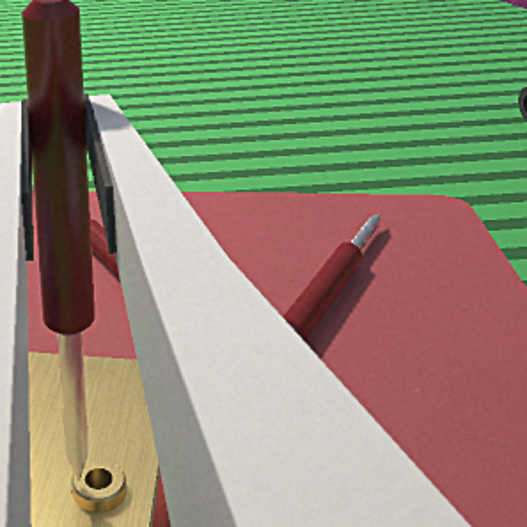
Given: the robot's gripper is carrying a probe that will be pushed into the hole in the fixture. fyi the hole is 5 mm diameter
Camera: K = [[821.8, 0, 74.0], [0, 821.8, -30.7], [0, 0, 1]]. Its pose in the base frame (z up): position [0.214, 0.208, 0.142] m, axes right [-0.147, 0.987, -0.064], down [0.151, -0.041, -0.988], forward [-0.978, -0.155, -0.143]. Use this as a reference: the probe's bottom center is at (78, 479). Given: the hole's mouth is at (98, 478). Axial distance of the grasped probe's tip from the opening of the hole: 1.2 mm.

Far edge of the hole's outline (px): (97, 468)
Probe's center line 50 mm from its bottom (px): (63, 225)
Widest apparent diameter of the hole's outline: 28 px
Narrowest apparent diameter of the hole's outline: 21 px
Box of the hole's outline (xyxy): [84, 468, 112, 489]
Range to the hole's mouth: 16.9 cm
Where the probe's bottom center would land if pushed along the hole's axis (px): (79, 485)
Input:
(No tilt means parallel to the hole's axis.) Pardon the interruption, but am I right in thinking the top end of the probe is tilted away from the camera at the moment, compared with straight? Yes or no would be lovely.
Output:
No
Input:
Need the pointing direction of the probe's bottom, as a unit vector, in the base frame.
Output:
[-0.12, -0.03, -0.99]
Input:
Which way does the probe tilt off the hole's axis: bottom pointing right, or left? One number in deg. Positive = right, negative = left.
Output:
-1
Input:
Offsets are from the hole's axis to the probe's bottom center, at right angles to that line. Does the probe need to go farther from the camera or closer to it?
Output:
Farther from the camera, by 1 mm.
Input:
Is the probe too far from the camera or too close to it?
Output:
Too close to the camera, by 1 mm.
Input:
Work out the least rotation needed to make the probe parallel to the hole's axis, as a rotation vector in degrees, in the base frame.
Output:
[2, -7, 0]
